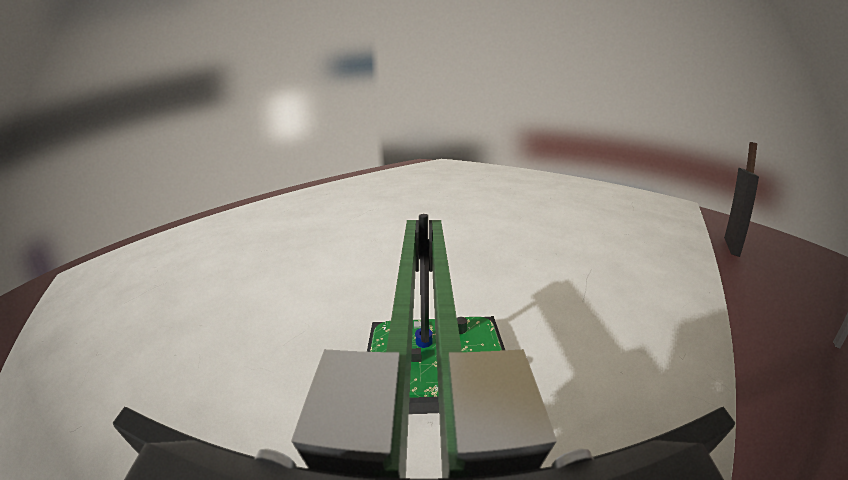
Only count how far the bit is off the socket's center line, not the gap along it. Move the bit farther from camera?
Yes
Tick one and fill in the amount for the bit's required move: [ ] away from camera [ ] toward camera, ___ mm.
Away from camera, 6.4 mm
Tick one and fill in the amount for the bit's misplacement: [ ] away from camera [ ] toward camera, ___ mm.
Toward camera, 6.4 mm
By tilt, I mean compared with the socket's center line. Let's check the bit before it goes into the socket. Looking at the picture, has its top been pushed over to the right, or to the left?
Right
